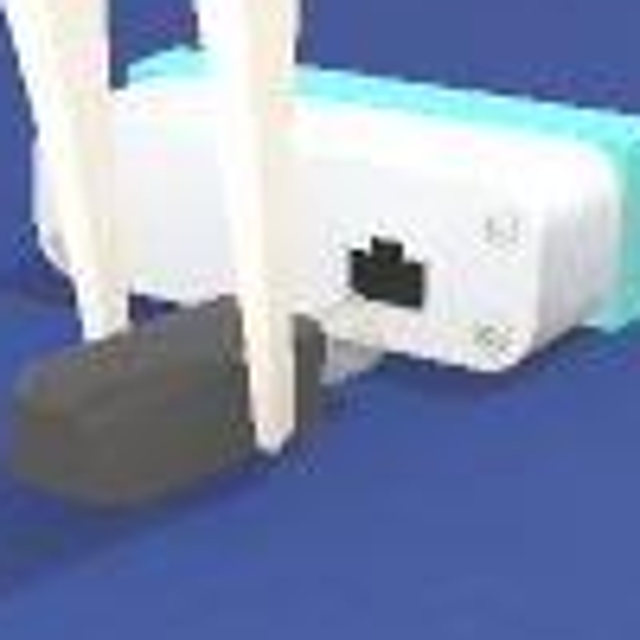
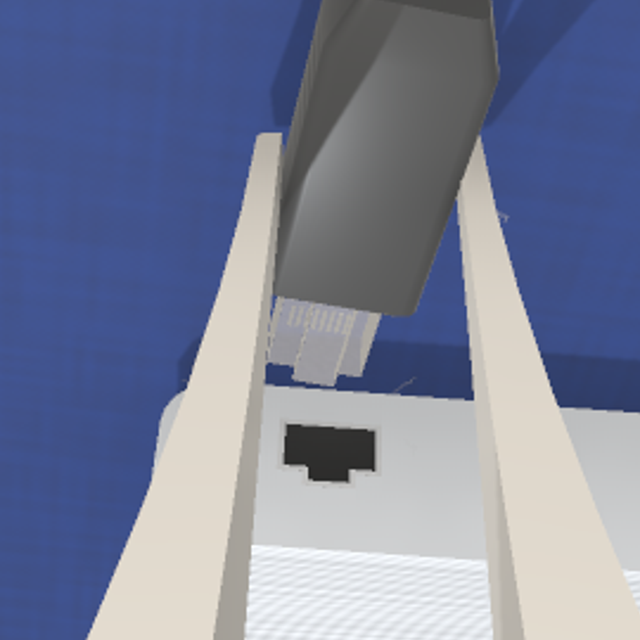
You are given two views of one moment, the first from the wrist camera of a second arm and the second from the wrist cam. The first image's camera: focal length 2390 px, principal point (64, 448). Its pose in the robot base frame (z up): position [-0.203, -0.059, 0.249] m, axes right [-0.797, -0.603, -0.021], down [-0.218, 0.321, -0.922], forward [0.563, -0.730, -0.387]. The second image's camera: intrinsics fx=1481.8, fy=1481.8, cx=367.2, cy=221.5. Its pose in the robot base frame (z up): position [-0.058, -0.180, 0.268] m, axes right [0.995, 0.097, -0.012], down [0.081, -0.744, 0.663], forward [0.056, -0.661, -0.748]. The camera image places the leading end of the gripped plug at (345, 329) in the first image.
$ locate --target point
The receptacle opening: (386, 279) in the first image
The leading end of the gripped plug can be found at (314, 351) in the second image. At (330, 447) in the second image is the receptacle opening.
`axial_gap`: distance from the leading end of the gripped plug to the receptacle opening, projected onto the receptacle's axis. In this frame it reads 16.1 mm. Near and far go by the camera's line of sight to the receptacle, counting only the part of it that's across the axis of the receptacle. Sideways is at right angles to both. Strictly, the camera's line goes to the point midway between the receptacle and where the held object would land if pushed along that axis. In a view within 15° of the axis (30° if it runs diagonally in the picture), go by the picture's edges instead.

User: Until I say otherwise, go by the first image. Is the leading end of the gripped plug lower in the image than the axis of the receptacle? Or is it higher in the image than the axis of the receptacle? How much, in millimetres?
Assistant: Lower, 3.2 mm
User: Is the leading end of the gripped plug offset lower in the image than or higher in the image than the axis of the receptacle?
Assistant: Lower
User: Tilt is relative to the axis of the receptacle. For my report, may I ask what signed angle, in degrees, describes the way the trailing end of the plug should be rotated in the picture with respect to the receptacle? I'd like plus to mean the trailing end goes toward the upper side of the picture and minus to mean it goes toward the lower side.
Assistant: -4.7°
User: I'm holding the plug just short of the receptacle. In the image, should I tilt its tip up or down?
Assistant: Up
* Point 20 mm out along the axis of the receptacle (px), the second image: (343, 341)
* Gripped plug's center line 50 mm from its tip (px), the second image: (412, 24)
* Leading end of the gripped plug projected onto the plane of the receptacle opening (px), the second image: (305, 435)
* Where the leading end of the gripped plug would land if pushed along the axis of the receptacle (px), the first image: (406, 295)
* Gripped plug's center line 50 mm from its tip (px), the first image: (78, 435)
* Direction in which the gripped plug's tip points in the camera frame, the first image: [0.70, -0.28, 0.66]
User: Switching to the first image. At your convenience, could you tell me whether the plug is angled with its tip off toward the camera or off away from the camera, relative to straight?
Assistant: Toward
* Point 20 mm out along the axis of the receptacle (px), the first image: (308, 320)
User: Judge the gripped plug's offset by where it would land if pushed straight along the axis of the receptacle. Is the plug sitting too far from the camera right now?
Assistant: No
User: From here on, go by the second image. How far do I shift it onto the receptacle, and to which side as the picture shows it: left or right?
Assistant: 3.4 mm to the right
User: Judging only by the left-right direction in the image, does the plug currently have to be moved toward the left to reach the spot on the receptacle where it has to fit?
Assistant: No
